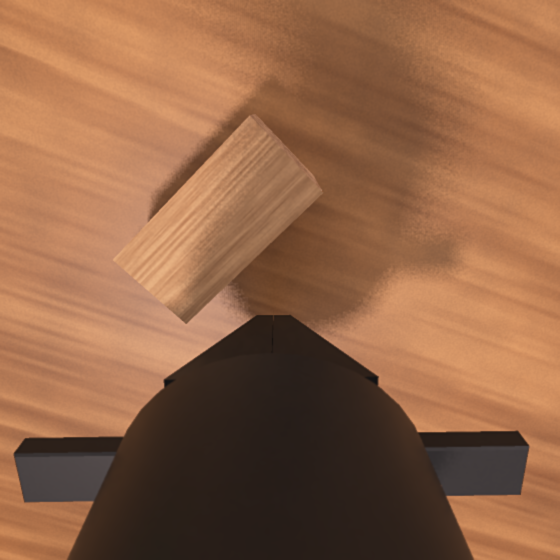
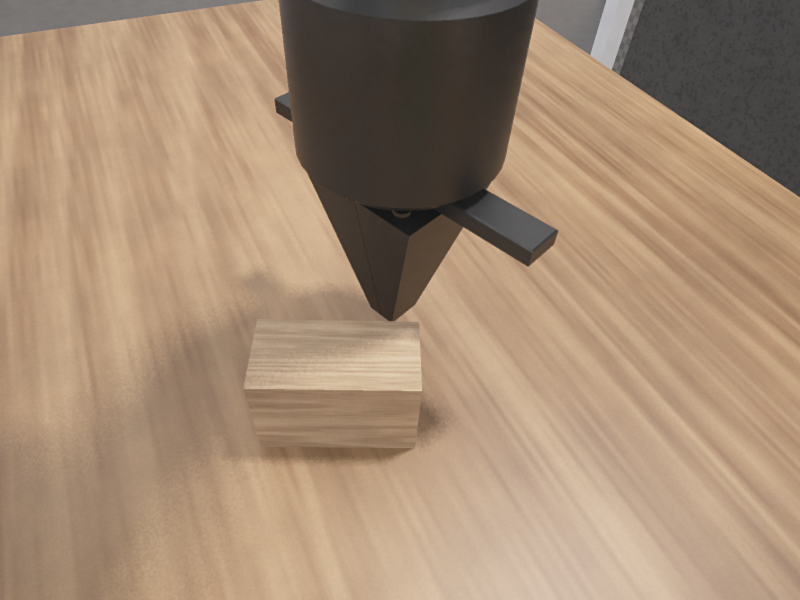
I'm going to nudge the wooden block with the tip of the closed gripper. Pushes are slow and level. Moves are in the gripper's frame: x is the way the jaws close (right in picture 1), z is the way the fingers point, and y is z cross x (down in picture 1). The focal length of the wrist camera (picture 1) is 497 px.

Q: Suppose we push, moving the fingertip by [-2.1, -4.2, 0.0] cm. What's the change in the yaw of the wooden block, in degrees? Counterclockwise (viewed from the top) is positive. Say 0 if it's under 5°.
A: -44
